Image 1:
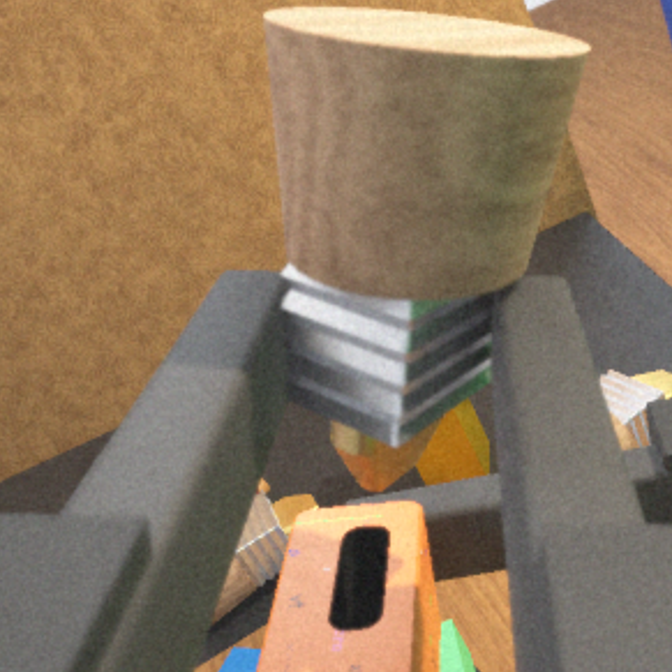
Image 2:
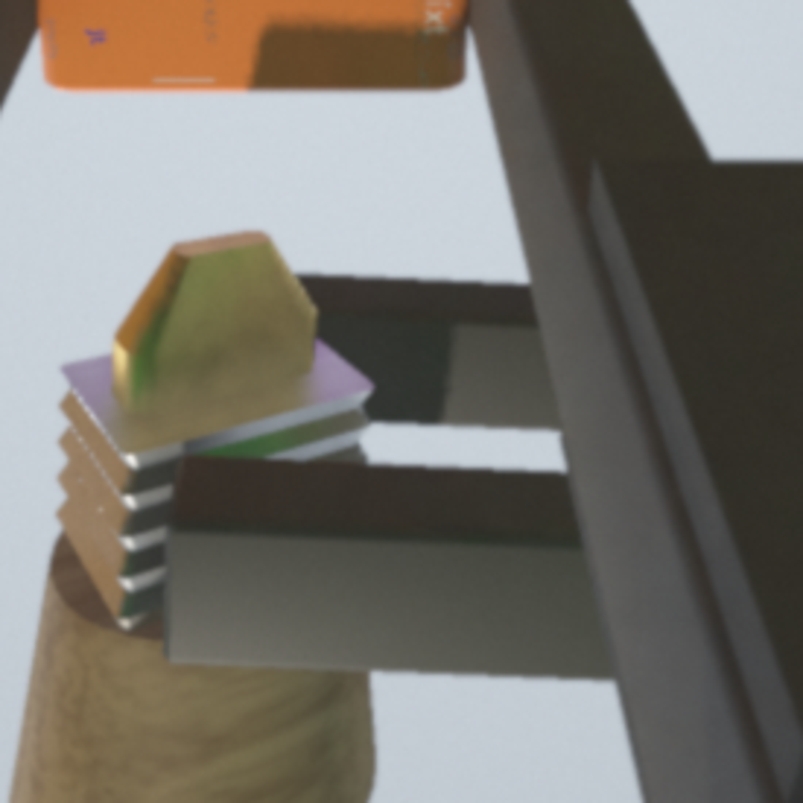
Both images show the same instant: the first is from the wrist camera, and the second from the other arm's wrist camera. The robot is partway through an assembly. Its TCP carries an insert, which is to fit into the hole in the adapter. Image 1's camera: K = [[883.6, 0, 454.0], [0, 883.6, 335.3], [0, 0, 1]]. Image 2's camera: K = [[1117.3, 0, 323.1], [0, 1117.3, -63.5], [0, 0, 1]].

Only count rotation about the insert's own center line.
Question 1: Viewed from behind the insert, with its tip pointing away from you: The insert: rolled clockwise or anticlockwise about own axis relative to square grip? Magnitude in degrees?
31 deg clockwise

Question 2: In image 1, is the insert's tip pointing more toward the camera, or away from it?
away
